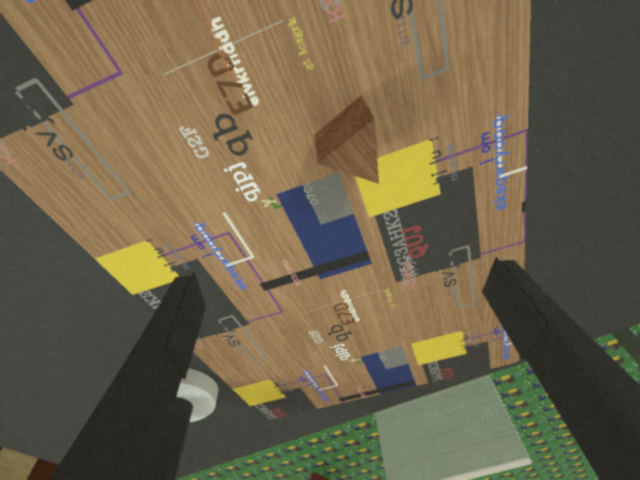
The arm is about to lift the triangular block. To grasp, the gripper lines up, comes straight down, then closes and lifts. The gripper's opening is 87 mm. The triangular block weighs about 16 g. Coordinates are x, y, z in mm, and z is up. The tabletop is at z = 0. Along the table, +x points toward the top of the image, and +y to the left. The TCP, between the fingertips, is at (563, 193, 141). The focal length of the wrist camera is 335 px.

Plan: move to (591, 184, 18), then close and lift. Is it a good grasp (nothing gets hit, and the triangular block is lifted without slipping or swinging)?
No

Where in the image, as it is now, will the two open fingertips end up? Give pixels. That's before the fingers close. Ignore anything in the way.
(257, 86) and (417, 81)

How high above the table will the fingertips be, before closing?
18 mm
